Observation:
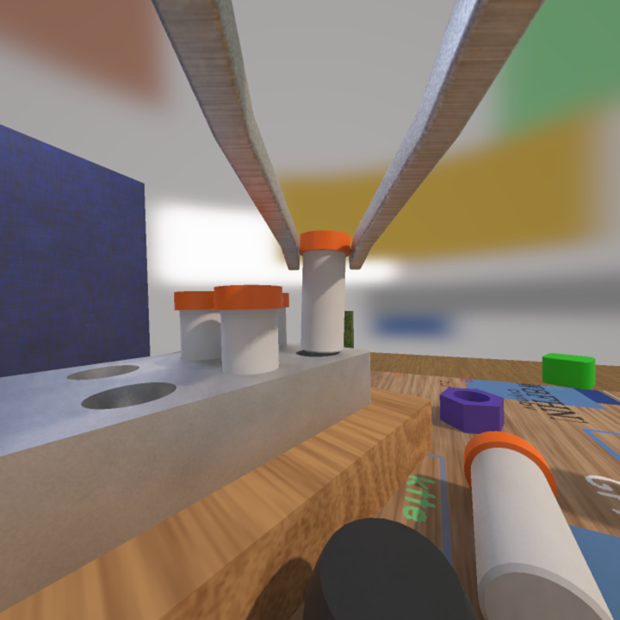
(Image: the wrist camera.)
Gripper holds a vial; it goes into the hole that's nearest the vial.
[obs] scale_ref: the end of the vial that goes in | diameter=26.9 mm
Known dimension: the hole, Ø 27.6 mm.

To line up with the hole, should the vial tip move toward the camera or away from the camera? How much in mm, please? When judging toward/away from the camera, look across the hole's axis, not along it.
Can't tell exactly from this view: probably between 12.0 mm toward and 2.0 mm away. I'd look again from closer, or from another side.
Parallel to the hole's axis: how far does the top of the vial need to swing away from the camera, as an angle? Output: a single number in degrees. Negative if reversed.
0
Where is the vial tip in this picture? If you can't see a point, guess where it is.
(321, 349)
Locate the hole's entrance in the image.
(317, 352)
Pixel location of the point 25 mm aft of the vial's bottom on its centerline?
(322, 309)
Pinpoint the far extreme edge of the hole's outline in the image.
(317, 348)
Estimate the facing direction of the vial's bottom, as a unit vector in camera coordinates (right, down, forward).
[-0.03, 1.00, 0.03]
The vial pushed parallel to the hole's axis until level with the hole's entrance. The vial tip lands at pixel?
(321, 352)
